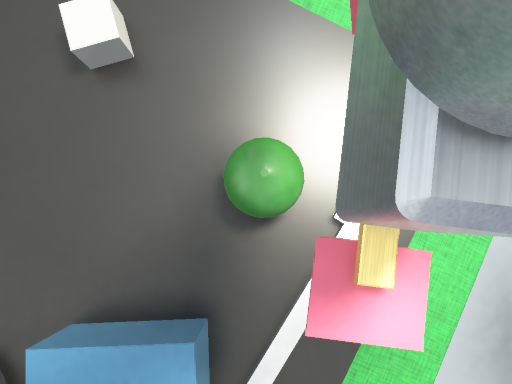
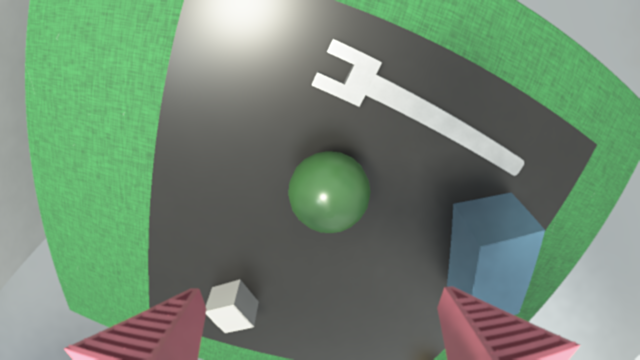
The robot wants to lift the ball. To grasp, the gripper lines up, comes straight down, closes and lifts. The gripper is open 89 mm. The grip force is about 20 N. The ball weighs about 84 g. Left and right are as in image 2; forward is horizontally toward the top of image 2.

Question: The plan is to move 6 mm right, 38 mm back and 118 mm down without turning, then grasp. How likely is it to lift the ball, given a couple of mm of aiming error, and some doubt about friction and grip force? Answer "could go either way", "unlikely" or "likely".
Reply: unlikely

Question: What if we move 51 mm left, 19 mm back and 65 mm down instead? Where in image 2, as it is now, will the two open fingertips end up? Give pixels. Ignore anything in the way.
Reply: (162, 233) and (310, 236)

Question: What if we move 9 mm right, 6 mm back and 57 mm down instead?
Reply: (252, 226) and (423, 224)

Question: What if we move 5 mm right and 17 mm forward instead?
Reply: (204, 266) and (464, 262)

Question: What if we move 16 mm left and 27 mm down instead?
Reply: (187, 251) and (389, 253)
